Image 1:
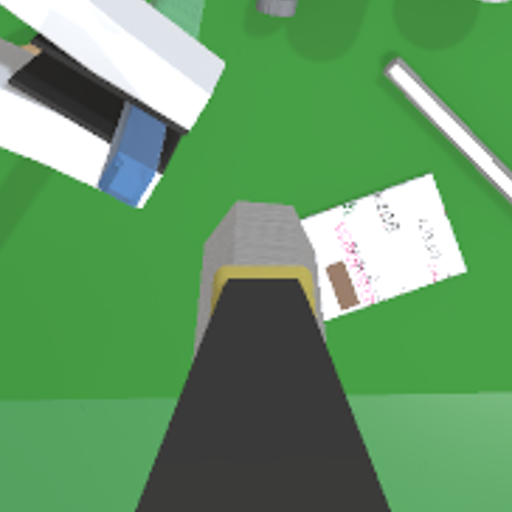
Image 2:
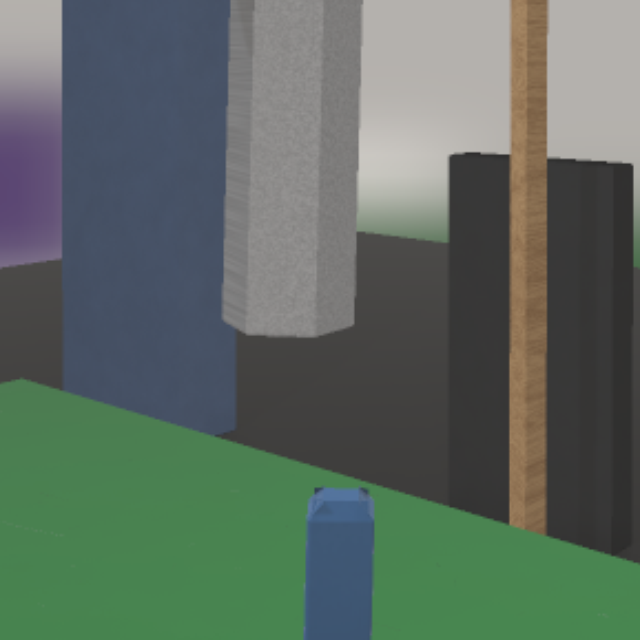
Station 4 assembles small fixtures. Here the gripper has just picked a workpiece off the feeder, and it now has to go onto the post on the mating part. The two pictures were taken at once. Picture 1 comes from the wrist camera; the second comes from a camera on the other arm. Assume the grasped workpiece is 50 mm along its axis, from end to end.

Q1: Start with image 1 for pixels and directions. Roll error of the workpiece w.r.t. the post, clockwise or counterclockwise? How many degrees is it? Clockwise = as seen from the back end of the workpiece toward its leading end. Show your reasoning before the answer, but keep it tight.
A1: Across its leading end, its midline runs from x=208, y=242 to x=312, y=251
Matched to the post, that would run from x=215, y=222 to x=305, y=271
So it's rolled about 26° counterclockwise
Answer: Counterclockwise, 26 deg
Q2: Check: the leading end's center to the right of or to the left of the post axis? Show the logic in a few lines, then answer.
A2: Leading end at x=260, y=247, post at x=125, y=183
Gap along the axis ≈ 12.4 mm
Pushed straight on, it lands at x=260, y=209
Its miss has a component of 136.9 px right
Scale that way ≈ 7.17 px/mm
Offset = 136.9 / 7.17 = 19.1 mm
Answer: Right
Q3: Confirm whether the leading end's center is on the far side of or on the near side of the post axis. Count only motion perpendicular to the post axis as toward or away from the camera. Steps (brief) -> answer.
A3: Image 1: leading end at x=260, y=247, post at x=125, y=183
Image 2: leading end at x=287, y=324, post at x=341, y=494
Let g be the gap along the axis, d the offset away from image 1's camera, and s the offset to the right in image 1
s ≈ 19.1 mm
In image 1 it looks 3.3 mm out along the axis: 0.39 g + 0.91 d - 0.14 s = 3.3
In image 2 it looks 17.6 mm out along the axis: 0.94 g + 0.13 d + 0.3 s = 17.6
Solving: g = 12.5 mm, d = 1.2 mm
Answer: Far side
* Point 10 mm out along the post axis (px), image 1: x=116, y=212
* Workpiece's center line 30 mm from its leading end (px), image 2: x=294, y=51
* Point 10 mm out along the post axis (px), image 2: x=344, y=390
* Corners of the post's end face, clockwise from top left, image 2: x=315, y=484, x=368, y=485, x=368, y=504, x=313, y=503
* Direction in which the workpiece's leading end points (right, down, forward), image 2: [-0.03, 1.00, 0.01]
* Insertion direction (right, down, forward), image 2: [-0.03, 1.00, 0.01]
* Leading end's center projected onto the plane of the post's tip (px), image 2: x=285, y=436
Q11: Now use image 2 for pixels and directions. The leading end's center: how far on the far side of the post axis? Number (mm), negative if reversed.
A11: 18.2
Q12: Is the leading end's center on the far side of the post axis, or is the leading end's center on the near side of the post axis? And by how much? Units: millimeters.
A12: Far side, 18.2 mm
